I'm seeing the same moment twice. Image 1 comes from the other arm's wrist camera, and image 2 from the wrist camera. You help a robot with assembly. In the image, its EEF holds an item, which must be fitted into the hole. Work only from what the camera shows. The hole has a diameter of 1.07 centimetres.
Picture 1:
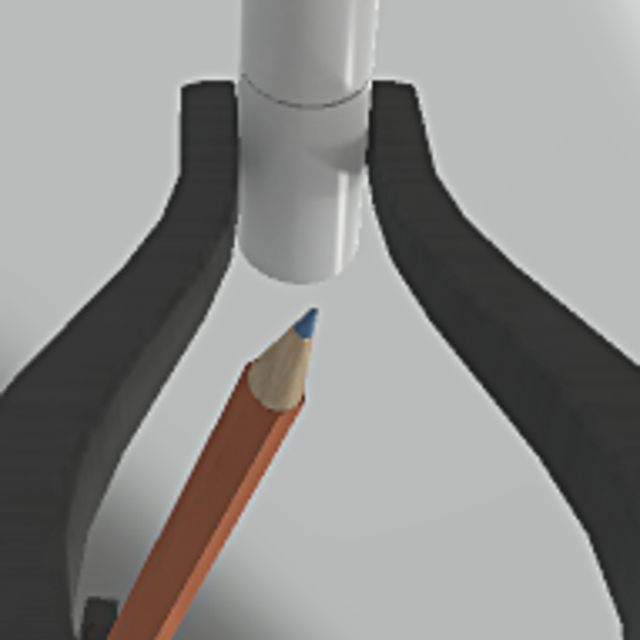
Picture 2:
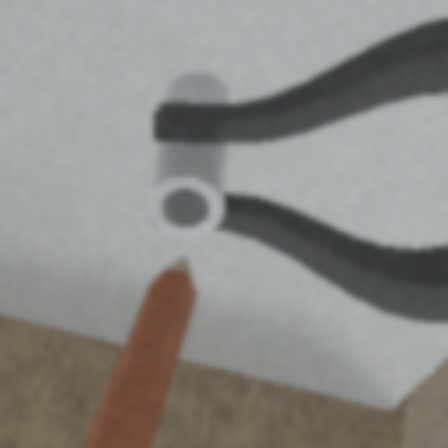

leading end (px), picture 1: (314, 310)
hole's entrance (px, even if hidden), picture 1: (296, 233)
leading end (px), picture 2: (184, 258)
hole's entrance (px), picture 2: (185, 208)
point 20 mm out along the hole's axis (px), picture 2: (179, 262)
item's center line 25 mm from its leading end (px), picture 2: (169, 302)
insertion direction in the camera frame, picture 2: [0.19, -0.58, 0.79]
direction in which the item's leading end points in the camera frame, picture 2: [0.27, -0.34, 0.90]
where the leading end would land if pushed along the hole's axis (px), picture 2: (188, 219)
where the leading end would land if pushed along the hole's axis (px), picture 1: (318, 238)

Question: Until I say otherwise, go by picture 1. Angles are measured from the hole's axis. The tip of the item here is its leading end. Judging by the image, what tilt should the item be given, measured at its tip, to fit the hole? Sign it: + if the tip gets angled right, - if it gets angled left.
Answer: -16°

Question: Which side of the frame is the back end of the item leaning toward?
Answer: Left

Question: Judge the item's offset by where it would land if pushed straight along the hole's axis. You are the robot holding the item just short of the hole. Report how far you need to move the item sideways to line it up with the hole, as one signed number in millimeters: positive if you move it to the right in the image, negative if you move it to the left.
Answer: -3 mm

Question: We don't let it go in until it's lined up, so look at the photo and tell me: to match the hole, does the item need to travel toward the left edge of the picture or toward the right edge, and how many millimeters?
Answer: Toward the left edge, 3 mm

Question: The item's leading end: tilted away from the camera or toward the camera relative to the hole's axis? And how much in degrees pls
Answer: 3° toward

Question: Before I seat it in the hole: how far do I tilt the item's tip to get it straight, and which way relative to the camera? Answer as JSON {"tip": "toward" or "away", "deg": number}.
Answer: {"tip": "away", "deg": 3}

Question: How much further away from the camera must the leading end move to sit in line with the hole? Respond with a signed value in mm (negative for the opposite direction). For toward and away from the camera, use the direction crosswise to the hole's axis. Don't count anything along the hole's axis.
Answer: +1

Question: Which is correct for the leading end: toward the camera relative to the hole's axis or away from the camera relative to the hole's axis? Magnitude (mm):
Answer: 1 mm toward

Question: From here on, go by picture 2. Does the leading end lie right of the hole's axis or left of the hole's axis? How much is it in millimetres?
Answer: 1 mm right
